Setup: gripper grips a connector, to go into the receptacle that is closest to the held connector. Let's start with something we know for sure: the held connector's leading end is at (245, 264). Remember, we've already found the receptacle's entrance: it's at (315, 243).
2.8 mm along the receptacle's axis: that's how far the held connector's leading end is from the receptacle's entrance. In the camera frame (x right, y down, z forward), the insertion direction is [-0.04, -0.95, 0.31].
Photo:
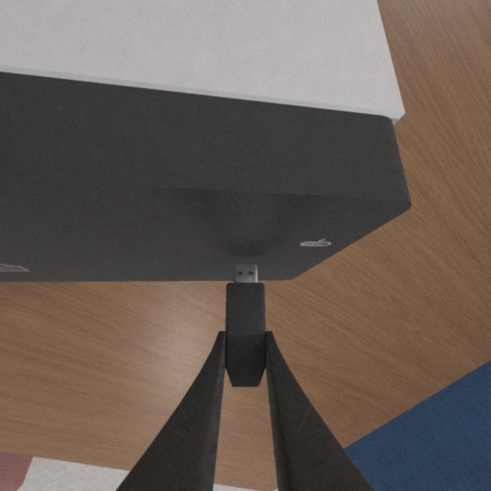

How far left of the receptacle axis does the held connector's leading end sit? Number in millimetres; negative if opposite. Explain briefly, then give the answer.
Tip at (245, 264), receptacle at (315, 243)
Gap along the axis ≈ 2.8 mm
Pushed straight in, it lands at (245, 256)
Its miss has a component of 71.1 px left
Scale that way ≈ 3.06 px/mm
Offset = 71.1 / 3.06 = 23.2 mm
So: +23.2

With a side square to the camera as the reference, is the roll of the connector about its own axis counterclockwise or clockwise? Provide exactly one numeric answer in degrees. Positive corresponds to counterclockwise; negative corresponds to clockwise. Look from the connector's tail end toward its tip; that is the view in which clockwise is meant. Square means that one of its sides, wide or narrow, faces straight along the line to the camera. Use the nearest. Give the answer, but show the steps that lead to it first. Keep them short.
Across its tip, its midline runs from (233, 264) to (257, 264)
Square to the camera, that would run from (233, 264) to (257, 264)
So it's rolled about 0°
So: 0

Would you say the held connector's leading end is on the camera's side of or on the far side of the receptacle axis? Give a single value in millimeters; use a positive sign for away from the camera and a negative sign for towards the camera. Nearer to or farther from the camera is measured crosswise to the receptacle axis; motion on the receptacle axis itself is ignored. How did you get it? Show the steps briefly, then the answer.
Tip at (245, 264), receptacle at (315, 243)
Gap along the axis ≈ 2.8 mm
Pushed straight in, it lands at (245, 256)
Its miss has a component of 7.3 px away from the camera
Scale that way ≈ 0.86 px/mm
Offset = 7.3 / 0.86 = 8.5 mm
So: +8.5

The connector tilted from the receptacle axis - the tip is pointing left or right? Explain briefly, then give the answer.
Tip at (245, 264)
30 mm back along its center line: (245, 357)
If it were straight, that would be at (249, 357)
The difference has a component of 3.9 px left
At about 3.18 px/mm, that's 3.9 / 3.18 = 1.2 mm
Its tail end leans asin(1.2 / 30) = 2° that way, so its tip points right
So: Right

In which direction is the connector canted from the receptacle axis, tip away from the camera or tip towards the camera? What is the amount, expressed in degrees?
1° away
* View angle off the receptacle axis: 73°
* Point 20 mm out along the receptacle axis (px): (323, 309)
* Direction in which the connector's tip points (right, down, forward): [0.00, -0.95, 0.32]
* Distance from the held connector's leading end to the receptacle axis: 24.8 mm
